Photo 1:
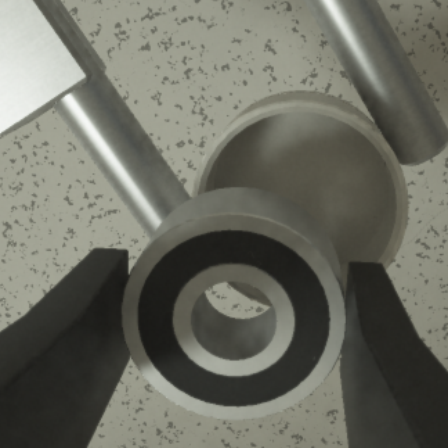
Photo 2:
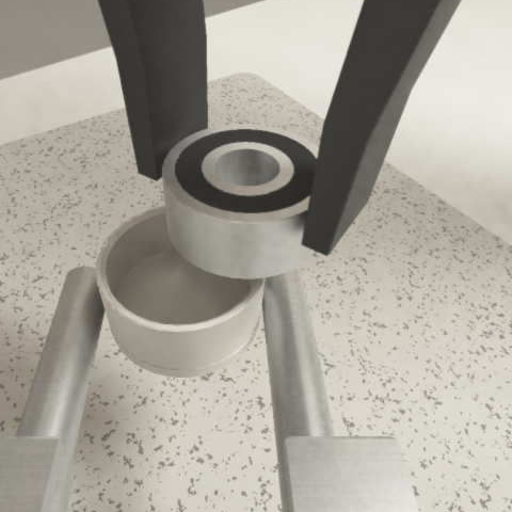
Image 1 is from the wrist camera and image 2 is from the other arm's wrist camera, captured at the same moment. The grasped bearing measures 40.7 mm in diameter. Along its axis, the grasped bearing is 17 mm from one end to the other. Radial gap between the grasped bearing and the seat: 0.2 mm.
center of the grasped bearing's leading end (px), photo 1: (241, 283)
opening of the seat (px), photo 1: (299, 210)
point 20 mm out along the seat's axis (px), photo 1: (297, 238)
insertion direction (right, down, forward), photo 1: [0.02, -0.25, 0.97]
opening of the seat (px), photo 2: (181, 258)
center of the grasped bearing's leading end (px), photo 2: (244, 221)
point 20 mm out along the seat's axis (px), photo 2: (177, 202)
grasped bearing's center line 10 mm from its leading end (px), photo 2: (246, 191)
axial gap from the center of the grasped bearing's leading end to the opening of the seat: 9.0 mm
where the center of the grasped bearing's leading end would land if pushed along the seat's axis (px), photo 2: (242, 245)
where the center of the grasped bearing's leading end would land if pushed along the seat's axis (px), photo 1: (245, 268)
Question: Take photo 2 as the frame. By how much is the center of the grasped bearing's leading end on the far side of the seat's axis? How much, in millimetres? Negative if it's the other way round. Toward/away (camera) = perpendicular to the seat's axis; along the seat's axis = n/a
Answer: 5.1
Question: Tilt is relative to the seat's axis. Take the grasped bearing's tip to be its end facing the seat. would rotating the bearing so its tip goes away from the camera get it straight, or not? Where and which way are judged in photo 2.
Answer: yes
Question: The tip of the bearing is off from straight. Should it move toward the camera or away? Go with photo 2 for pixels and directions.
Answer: away
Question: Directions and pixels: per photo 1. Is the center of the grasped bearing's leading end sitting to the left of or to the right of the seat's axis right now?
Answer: left
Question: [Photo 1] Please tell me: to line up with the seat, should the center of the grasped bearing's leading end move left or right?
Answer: right
